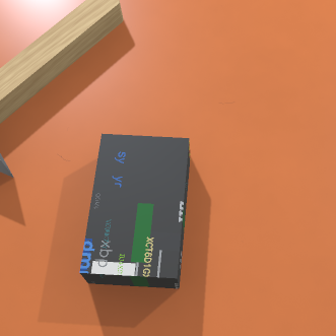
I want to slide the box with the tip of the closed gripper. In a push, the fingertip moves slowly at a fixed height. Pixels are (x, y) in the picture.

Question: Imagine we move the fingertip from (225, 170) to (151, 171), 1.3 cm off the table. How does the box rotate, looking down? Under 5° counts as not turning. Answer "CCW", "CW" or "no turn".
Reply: CCW
